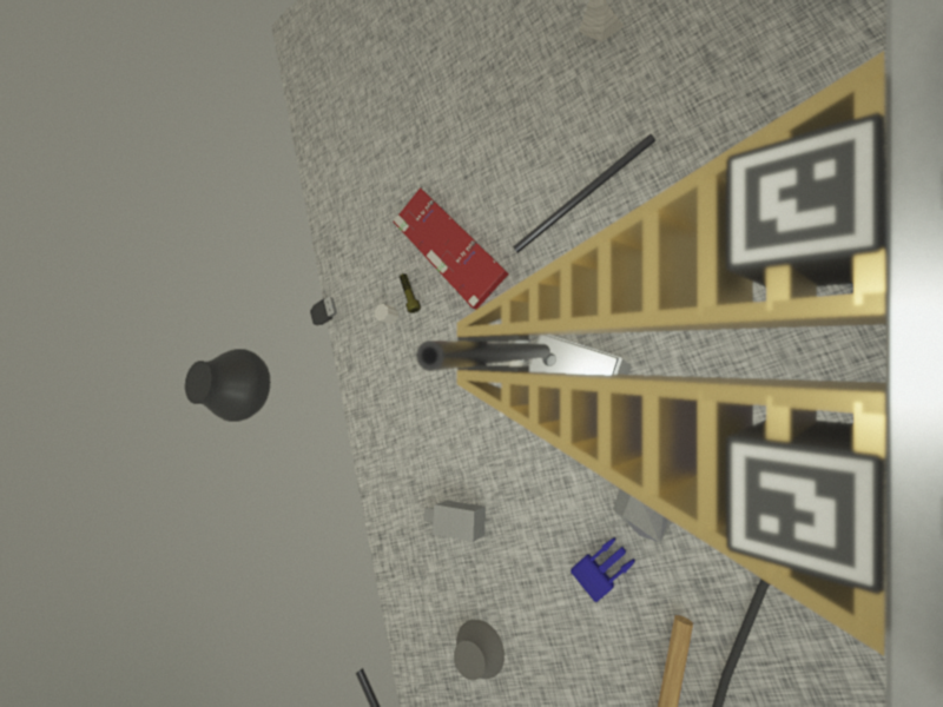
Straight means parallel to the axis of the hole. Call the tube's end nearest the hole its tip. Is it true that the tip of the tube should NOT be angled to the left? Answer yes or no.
no
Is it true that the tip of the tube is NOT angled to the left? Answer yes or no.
yes
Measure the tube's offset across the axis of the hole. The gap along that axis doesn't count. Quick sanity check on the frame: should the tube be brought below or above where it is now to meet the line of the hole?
Below
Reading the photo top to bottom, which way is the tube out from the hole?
Toward the top
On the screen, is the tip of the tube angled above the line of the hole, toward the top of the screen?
Yes
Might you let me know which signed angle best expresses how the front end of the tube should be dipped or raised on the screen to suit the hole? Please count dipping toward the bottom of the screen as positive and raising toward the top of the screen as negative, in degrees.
+5°
